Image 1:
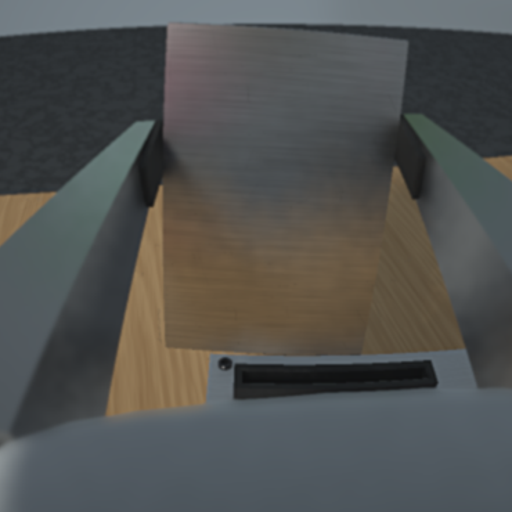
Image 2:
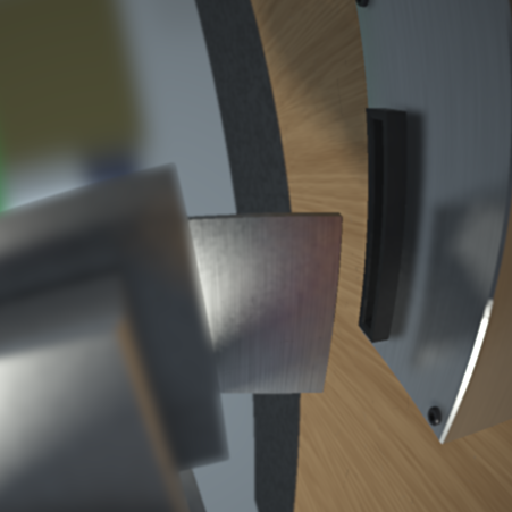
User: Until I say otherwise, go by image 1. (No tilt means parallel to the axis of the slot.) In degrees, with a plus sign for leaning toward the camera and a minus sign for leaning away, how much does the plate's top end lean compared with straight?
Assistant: -11.9°
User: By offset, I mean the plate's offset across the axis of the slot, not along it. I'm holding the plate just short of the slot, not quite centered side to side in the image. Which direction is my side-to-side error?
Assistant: Leftward.
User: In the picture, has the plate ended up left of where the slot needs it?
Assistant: Yes
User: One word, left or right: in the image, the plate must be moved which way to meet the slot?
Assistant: right
